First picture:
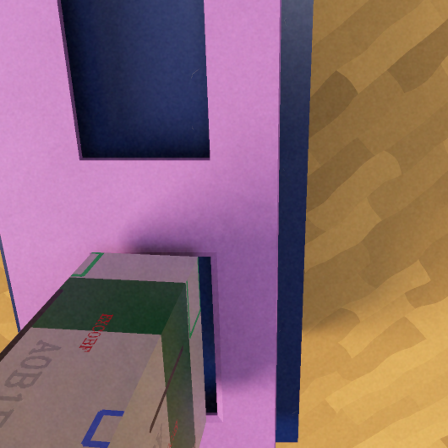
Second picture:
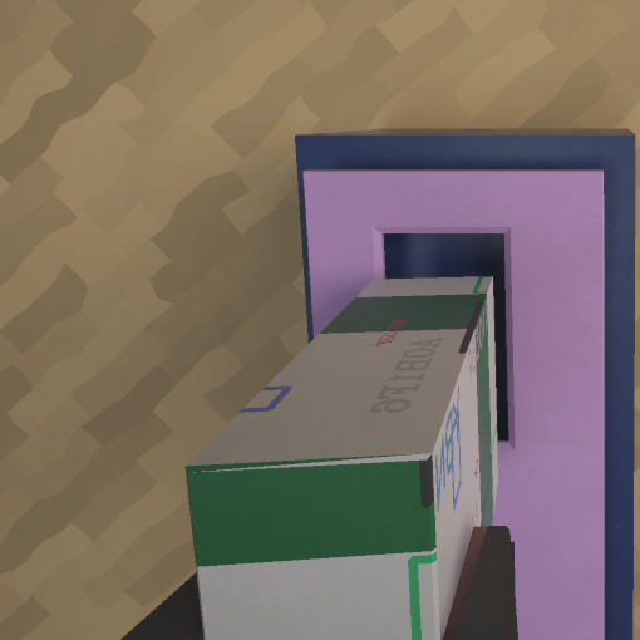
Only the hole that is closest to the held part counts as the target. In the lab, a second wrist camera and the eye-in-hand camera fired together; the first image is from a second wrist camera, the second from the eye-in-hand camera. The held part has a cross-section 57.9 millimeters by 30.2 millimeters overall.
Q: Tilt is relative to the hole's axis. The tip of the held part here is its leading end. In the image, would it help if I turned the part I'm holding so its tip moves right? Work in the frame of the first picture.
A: No
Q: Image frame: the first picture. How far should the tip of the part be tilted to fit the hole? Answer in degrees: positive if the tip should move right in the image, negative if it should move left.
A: -5°
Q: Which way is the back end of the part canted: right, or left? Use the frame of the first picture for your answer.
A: It's canted left.
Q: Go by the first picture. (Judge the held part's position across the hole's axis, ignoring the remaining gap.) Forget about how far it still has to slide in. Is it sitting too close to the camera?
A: Yes
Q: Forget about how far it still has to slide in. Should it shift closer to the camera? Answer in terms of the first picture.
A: No
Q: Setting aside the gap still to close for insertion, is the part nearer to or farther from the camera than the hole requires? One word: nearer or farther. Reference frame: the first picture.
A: nearer
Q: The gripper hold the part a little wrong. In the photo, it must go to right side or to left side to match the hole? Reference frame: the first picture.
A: Right side
